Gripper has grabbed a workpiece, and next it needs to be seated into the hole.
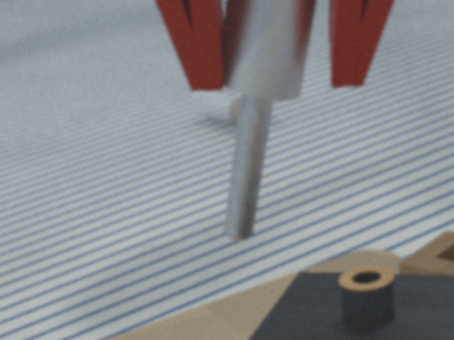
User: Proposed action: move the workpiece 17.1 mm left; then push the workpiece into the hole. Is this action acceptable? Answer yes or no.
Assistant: No. That move goes the wrong way. Swing the workpiece's tail end 17° left and 2° farther from the camera, pivoting on its tip. Shift the workpiece 17.1 mm right. Then guide it straight in.
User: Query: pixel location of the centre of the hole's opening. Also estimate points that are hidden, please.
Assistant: (366, 277)
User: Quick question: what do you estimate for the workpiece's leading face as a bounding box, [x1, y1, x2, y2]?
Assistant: [227, 232, 247, 241]
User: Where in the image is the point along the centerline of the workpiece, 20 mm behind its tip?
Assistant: (262, 66)
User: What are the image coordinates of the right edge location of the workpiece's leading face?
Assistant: (247, 238)
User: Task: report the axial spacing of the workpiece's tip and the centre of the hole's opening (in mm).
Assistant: 8.1 mm
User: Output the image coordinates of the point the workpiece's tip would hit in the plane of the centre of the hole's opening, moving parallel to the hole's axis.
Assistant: (246, 294)
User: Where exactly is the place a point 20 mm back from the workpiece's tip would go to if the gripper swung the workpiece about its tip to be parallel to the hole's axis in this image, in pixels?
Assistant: (210, 64)
